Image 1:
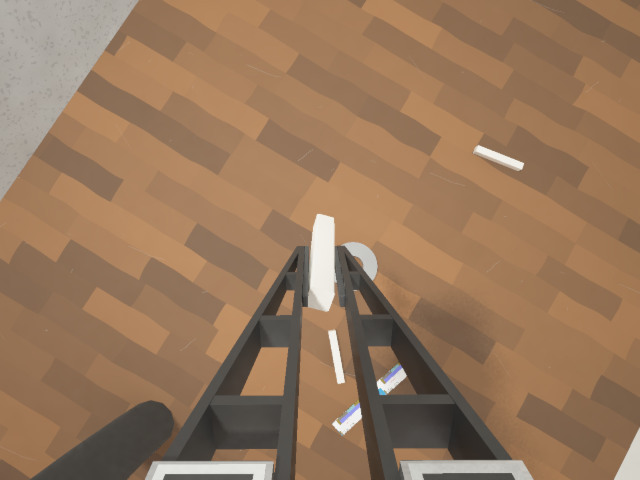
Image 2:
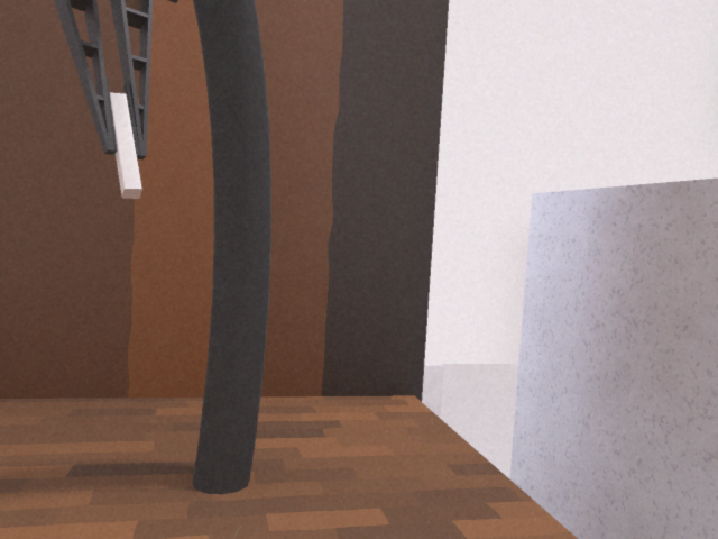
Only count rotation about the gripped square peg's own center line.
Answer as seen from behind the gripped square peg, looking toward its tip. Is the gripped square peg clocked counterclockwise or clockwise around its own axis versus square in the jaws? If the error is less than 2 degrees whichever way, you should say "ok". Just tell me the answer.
clockwise
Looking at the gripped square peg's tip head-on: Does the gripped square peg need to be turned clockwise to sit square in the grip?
yes
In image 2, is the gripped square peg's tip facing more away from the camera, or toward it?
toward
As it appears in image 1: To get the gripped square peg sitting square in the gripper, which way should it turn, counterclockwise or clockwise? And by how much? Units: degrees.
15.5 degrees counterclockwise
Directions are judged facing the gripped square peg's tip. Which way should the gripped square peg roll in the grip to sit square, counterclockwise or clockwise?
clockwise
